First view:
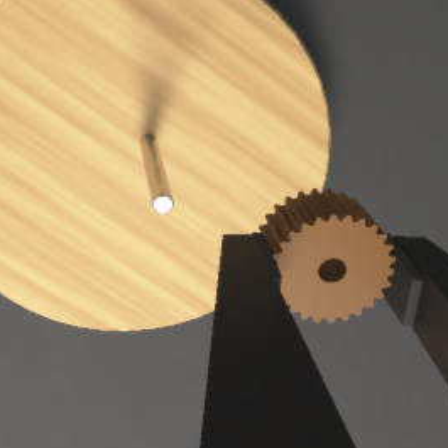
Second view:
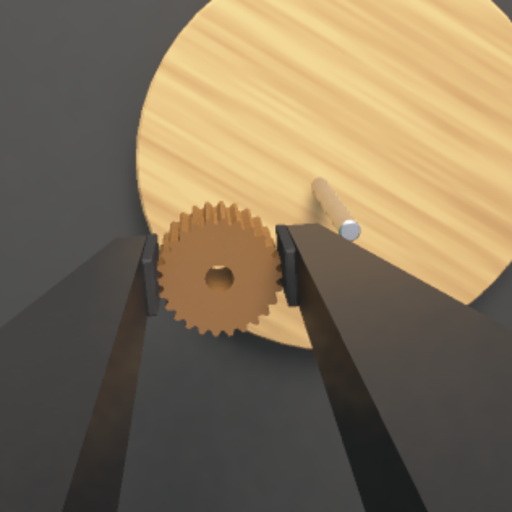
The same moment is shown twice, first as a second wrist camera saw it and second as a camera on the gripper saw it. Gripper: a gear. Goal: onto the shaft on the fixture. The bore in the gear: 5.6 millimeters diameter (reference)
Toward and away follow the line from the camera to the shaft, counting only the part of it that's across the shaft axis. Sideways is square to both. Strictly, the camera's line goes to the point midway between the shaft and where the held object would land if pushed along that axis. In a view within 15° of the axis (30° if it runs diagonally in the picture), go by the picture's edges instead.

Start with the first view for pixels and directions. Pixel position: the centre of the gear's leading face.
[313, 240]
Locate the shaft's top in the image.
[163, 204]
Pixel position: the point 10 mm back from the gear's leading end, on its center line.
[329, 266]
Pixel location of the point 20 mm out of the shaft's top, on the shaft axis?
[174, 250]
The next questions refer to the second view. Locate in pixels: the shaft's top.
[350, 231]
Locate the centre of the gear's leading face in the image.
[217, 256]
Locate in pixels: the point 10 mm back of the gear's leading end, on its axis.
[219, 275]
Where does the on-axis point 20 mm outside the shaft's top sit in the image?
[372, 265]
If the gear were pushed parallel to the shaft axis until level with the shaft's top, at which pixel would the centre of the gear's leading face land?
[215, 235]
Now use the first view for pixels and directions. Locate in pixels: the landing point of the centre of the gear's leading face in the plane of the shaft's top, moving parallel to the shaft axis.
[296, 212]
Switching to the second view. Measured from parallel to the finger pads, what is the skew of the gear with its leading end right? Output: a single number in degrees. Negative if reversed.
0
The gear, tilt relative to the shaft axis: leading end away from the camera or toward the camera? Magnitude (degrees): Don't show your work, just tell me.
0°
